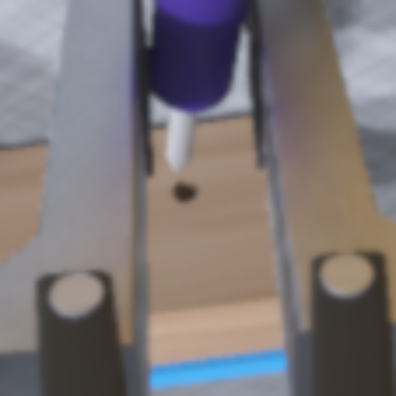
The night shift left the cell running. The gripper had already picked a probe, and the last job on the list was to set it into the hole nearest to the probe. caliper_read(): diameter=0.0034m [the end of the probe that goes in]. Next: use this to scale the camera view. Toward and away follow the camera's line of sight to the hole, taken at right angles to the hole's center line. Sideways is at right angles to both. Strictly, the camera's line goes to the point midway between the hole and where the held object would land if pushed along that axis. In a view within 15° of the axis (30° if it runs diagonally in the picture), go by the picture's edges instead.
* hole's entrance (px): (184, 190)
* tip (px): (176, 172)
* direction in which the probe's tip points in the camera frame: [-0.12, 0.57, 0.81]
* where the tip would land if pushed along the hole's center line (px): (185, 194)
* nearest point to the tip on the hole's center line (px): (176, 168)
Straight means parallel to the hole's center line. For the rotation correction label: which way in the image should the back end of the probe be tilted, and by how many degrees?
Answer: Left, 13.5°
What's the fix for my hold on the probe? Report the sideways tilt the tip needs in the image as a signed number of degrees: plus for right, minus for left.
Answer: 13.5°
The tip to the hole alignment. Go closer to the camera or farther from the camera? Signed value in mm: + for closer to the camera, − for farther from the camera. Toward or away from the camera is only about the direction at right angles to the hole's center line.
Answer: -1
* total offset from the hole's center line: 1 mm
